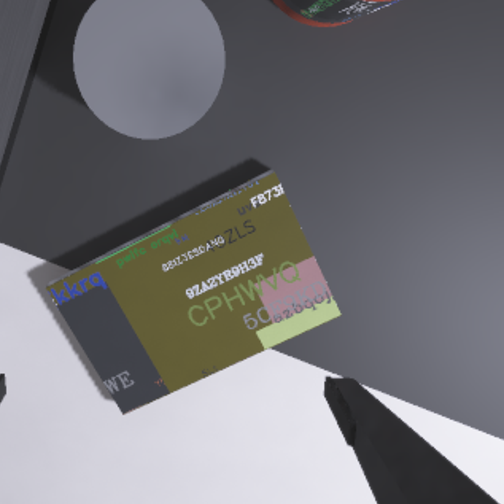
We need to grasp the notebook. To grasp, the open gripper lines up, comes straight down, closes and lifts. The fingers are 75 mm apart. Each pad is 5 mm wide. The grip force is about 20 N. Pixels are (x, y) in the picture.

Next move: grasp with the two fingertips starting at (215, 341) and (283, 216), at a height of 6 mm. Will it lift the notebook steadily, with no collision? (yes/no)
no
